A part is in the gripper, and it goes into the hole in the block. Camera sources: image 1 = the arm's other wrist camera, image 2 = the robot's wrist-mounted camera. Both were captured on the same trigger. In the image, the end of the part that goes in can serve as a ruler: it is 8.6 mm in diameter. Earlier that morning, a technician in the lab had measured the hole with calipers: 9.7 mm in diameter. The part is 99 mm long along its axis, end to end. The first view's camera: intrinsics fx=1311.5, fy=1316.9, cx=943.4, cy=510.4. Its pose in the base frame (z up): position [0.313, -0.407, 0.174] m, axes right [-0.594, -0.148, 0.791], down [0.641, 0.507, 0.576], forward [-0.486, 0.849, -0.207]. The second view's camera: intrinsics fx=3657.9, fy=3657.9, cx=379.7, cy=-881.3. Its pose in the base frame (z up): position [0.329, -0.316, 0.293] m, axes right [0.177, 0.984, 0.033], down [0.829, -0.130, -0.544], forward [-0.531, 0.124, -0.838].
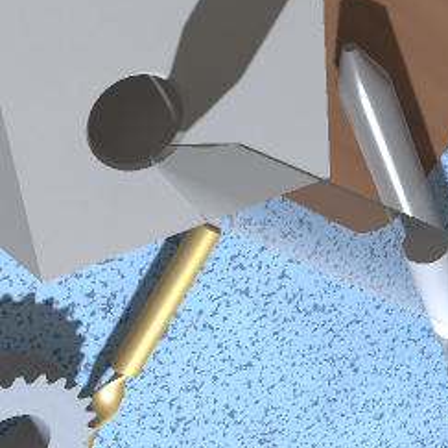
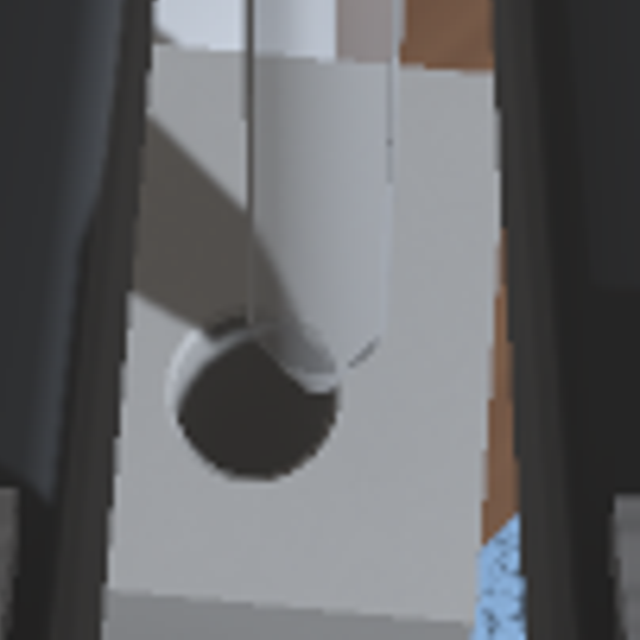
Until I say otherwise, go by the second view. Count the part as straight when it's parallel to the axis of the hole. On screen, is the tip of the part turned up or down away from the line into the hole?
down

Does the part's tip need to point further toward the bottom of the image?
No

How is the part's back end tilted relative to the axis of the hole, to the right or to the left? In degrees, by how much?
left, 1°

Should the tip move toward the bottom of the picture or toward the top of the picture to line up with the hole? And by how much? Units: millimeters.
down, 0.8 mm

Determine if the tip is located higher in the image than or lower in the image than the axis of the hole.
higher

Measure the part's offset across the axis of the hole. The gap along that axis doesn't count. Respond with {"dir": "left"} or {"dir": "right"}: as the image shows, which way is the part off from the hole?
{"dir": "right"}

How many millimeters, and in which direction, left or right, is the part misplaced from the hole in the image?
3.9 mm, right

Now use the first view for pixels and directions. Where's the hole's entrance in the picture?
[140, 122]

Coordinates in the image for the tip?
[158, 154]

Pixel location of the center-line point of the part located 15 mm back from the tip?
[293, 212]

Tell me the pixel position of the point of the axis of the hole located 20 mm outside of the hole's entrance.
[280, 231]

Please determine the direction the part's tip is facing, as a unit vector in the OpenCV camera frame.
[-0.92, -0.39, 0.03]

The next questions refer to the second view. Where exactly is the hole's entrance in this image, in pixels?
[252, 392]

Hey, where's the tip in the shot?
[317, 378]

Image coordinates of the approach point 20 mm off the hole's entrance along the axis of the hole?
[254, 303]

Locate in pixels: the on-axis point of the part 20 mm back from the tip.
[320, 192]

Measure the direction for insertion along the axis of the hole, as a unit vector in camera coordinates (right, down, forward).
[-0.03, 0.54, 0.84]

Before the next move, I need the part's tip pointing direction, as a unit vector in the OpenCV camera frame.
[-0.02, 0.76, 0.65]

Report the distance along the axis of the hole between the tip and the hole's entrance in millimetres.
0.5 mm

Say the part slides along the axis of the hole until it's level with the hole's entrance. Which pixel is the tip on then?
[317, 380]

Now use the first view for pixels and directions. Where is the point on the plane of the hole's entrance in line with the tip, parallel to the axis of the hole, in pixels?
[155, 152]
